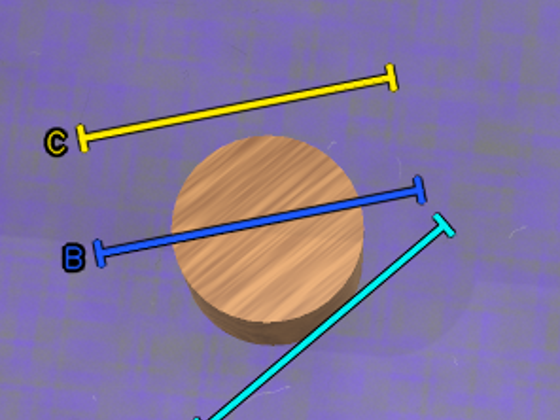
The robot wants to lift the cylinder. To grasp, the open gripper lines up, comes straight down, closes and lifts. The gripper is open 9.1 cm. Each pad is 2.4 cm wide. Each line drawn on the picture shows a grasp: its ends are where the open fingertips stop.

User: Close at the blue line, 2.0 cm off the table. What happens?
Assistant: It's held firmly, and lifts cleanly.
